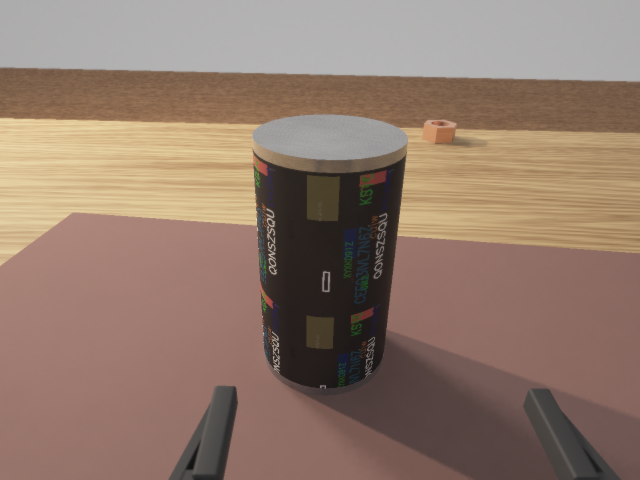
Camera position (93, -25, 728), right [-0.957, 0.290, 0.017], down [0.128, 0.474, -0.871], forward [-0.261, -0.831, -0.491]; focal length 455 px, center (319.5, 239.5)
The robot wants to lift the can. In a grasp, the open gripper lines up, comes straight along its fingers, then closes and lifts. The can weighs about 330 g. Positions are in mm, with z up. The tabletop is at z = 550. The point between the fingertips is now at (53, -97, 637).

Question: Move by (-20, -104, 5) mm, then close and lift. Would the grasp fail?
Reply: No
